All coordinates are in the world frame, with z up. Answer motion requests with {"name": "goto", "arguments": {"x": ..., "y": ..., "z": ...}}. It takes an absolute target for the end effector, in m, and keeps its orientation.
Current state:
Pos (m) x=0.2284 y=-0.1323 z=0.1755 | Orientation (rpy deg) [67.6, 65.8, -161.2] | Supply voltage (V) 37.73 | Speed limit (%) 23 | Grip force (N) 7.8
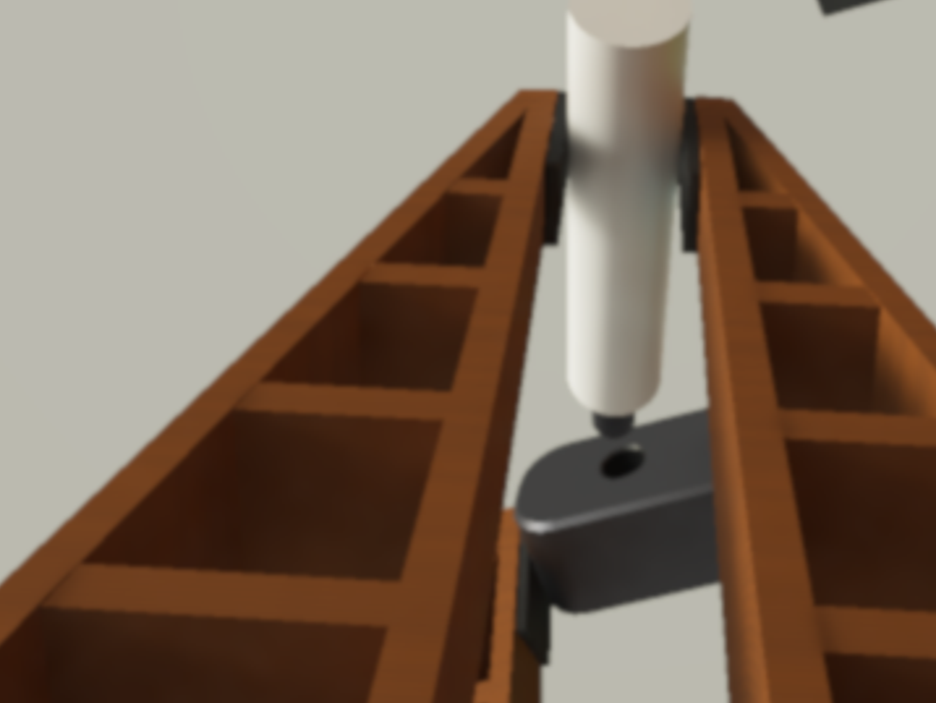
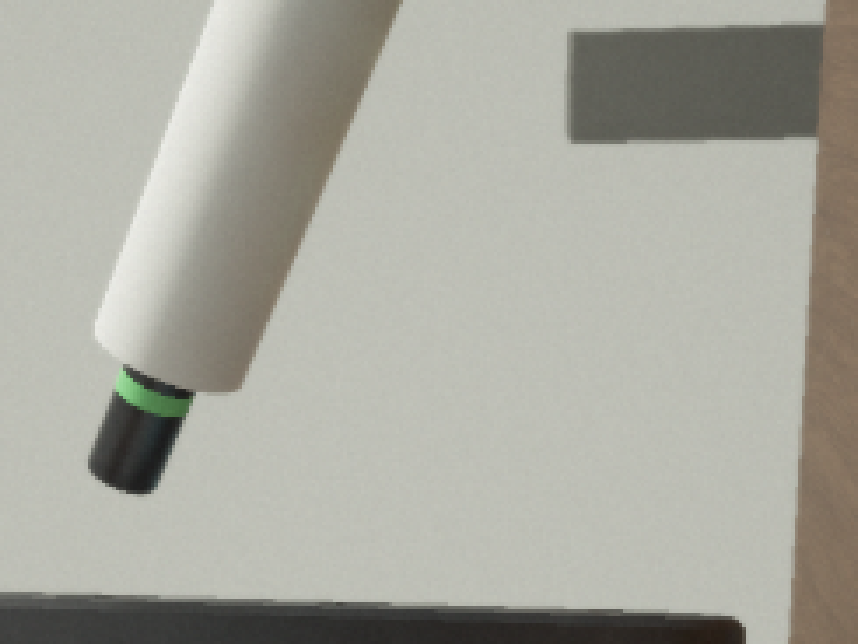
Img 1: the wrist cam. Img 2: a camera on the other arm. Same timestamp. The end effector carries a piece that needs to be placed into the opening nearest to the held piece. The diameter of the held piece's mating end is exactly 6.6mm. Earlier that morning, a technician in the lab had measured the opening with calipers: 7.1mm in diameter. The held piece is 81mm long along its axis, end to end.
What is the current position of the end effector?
x=0.2284 y=-0.1323 z=0.1755
